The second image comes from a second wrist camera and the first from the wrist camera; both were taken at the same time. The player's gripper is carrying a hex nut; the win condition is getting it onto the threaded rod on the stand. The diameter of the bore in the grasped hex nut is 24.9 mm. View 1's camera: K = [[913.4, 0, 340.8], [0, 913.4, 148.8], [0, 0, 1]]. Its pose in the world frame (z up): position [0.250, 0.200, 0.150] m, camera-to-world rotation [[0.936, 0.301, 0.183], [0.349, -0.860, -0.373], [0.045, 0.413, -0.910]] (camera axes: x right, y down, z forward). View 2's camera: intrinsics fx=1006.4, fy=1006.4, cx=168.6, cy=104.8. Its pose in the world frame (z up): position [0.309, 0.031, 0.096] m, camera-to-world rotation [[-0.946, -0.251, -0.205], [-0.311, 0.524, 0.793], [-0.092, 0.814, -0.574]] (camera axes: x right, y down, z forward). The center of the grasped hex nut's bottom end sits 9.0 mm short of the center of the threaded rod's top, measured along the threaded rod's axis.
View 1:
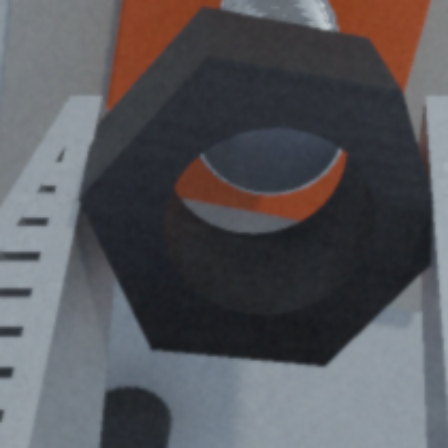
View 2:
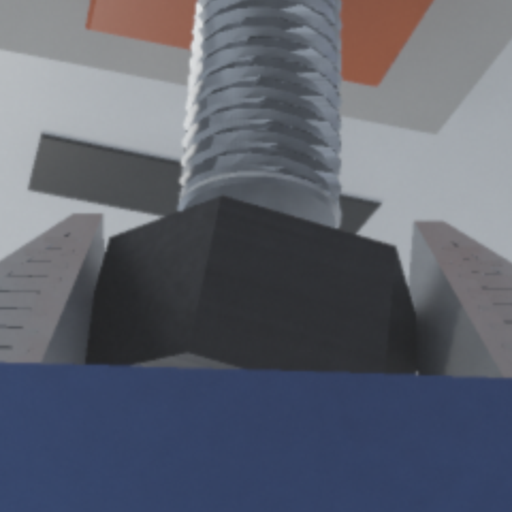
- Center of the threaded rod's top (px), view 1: x=269, y=127
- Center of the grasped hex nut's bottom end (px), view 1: x=257, y=154
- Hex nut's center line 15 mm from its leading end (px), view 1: x=267, y=204
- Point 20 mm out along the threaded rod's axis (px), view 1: x=265, y=188
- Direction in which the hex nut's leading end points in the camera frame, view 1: [-0.16, -0.41, 0.90]
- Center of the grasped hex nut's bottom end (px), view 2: x=265, y=280
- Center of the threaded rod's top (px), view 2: x=258, y=222
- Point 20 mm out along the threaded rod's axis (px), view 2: x=252, y=357
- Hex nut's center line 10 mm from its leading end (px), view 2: x=254, y=348
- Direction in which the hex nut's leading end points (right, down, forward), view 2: [0.21, -0.80, 0.56]
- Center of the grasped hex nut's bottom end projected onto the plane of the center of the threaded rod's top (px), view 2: x=268, y=222
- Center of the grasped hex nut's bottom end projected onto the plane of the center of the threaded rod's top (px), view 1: x=260, y=128
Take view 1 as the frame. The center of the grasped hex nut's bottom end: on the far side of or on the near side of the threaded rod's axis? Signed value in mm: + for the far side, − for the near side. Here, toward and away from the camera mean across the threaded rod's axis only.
0.3
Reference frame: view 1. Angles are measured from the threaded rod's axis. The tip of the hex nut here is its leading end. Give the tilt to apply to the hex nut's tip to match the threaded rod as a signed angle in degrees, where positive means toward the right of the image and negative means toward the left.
+7°
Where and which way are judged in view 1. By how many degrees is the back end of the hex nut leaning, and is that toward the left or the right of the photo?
7°, toward the right.
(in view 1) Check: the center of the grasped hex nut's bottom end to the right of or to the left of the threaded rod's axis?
Left
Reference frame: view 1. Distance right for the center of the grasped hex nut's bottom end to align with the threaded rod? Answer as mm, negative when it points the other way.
1.4
